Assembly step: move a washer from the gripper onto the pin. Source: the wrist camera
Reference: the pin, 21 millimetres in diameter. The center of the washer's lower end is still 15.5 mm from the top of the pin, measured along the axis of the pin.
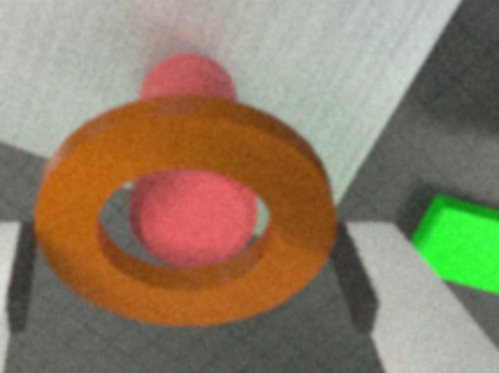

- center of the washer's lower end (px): [183, 211]
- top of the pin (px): [193, 220]
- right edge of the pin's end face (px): [246, 218]
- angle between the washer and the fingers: 13°
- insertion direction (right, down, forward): [0.05, -0.51, 0.86]
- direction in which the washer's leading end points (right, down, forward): [0.06, -0.72, 0.70]
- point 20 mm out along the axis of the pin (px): [196, 292]
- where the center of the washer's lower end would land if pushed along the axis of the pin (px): [182, 162]
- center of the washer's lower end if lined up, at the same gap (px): [195, 274]
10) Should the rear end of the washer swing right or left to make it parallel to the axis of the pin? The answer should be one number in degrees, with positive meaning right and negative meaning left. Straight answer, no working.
+2
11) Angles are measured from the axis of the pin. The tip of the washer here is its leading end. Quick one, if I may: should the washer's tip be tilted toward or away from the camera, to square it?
Away
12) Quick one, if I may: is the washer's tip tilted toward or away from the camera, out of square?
Toward
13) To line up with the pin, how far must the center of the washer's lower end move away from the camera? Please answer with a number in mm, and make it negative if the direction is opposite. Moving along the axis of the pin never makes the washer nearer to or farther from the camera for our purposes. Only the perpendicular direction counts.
+10.5
